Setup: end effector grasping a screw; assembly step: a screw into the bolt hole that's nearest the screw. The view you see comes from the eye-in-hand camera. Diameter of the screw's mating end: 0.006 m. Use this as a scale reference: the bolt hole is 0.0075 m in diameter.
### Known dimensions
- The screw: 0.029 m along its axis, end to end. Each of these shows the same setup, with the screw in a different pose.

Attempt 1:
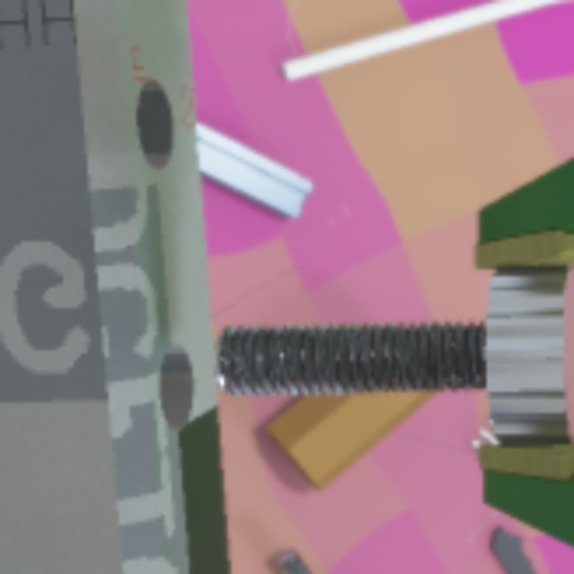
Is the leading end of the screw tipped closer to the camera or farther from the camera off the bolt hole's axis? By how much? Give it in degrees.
closer, 1 degree

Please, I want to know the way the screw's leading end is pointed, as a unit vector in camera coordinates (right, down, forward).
[-0.99, 0.02, 0.17]

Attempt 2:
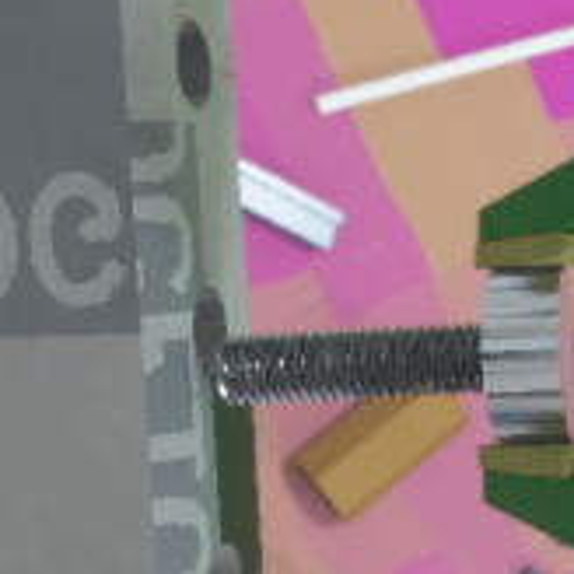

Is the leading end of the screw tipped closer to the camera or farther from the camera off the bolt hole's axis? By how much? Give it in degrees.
0 degrees

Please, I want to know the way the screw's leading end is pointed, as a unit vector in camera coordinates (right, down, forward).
[-0.98, 0.05, 0.20]
